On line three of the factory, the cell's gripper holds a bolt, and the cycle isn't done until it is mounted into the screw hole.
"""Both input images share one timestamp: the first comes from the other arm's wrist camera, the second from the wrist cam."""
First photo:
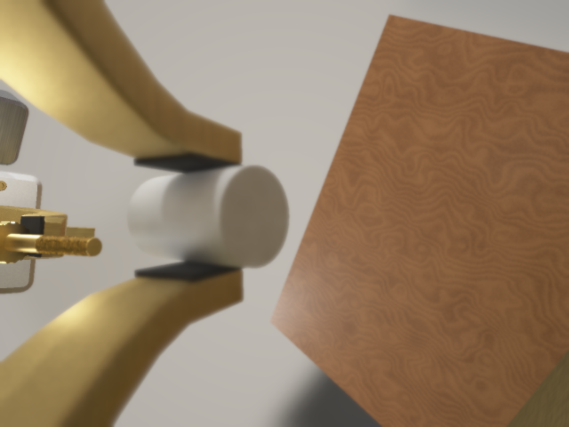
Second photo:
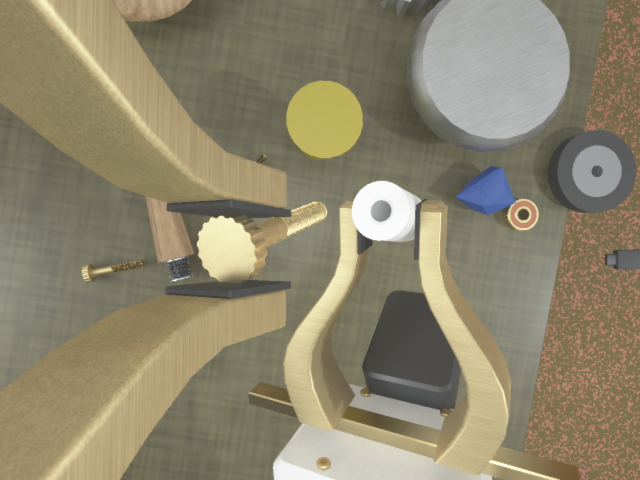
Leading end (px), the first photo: (94, 247)
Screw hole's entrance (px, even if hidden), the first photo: (165, 217)
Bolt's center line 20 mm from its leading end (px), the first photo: (42, 244)
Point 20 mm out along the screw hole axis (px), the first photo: (118, 217)
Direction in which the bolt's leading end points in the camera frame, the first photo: [0.92, 0.00, -0.39]
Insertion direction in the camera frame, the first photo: [0.78, -0.01, -0.62]
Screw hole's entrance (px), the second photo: (379, 210)
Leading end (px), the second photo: (318, 211)
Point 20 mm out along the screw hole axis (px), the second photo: (356, 203)
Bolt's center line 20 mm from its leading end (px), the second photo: (276, 229)
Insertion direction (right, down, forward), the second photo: [0.43, 0.02, 0.90]
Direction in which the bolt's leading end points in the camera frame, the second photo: [0.42, -0.24, 0.87]
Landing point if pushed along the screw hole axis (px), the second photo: (355, 218)
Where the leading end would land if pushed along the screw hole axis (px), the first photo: (154, 252)

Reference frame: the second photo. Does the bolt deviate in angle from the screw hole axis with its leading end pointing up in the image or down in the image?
Up

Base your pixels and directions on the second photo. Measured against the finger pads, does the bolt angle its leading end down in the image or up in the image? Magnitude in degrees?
15° up

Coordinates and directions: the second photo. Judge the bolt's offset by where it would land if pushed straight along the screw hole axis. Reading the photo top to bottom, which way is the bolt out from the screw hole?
Toward the bottom

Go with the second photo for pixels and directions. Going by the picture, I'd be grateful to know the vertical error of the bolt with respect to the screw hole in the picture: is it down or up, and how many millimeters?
Down, 4.1 mm

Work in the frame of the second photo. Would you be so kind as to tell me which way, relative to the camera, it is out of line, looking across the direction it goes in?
Away from the camera

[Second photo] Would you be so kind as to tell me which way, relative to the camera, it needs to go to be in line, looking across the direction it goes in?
Toward the camera

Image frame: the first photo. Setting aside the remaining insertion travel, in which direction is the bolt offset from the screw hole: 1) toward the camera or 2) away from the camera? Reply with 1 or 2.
1
